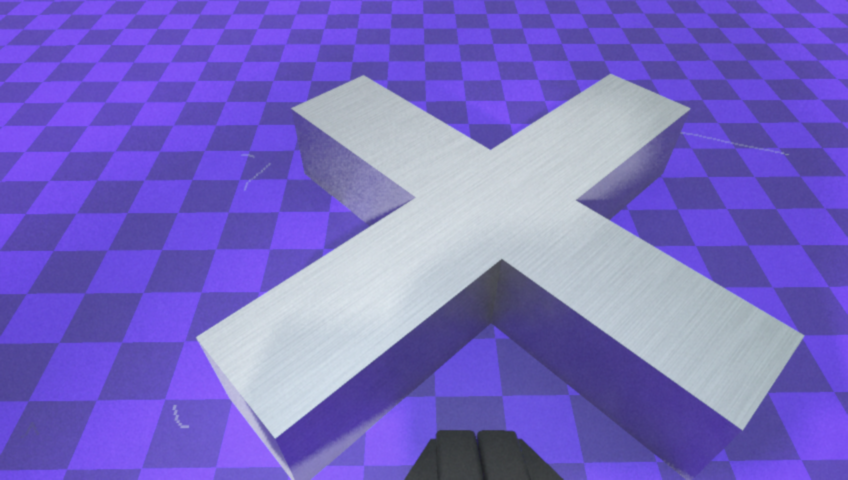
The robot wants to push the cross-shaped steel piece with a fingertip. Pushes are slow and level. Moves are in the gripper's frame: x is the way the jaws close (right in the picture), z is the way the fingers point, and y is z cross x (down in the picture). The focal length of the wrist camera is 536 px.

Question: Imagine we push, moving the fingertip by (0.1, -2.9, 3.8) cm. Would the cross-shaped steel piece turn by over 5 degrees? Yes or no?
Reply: Yes
